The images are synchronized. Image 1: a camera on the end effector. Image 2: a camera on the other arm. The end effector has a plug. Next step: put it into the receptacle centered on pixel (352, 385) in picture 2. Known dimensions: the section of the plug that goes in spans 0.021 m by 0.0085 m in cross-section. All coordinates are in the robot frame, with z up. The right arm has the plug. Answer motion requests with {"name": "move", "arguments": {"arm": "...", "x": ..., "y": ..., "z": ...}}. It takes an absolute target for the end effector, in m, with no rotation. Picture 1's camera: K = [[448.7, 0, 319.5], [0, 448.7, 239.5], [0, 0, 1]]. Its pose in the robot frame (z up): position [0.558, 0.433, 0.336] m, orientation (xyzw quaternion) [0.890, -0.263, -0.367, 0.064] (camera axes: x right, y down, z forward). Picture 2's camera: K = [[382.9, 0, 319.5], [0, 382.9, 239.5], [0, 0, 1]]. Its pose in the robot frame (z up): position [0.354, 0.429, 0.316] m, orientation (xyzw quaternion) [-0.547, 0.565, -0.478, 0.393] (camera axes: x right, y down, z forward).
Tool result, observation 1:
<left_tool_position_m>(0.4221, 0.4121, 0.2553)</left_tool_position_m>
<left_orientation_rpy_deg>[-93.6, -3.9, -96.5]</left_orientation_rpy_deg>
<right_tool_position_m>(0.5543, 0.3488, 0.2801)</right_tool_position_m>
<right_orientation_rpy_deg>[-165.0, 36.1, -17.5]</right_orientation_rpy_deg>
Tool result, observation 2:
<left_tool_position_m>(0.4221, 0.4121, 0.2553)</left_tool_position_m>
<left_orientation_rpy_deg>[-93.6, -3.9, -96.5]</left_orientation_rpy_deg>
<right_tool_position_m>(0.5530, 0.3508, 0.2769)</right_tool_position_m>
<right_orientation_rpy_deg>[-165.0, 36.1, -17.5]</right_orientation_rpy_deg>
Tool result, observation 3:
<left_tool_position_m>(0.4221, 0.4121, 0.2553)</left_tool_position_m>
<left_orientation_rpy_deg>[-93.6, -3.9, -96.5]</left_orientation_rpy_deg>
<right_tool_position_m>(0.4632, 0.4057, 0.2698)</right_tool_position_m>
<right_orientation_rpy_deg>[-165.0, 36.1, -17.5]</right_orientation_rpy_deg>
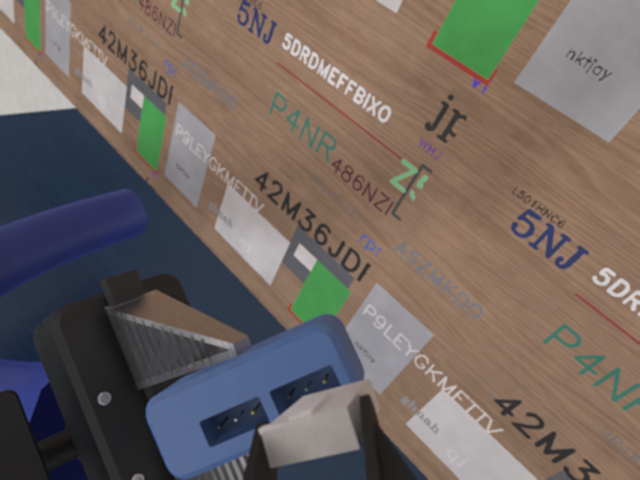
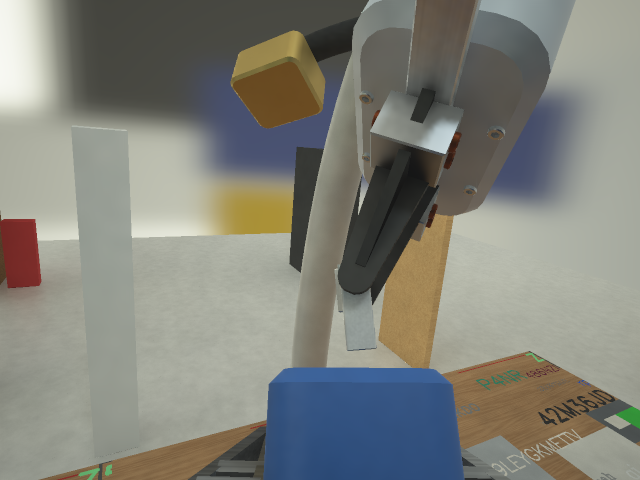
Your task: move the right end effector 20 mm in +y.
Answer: {"name": "move", "arguments": {"arm": "right", "x": 0.4632, "y": 0.4257, "z": 0.2698}}

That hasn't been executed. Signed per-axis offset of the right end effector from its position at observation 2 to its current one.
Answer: (-0.0898, 0.0549, -0.0071)
